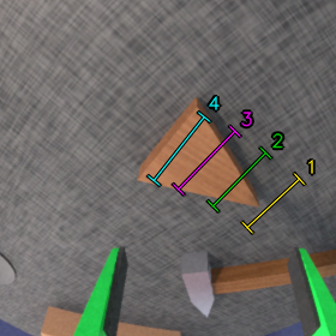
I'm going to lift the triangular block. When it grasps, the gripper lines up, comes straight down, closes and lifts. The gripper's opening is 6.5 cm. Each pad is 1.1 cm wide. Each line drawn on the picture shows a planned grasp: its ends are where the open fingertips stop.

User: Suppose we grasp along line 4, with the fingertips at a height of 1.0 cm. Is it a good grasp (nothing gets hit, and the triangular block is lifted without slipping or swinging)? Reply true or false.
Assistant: false
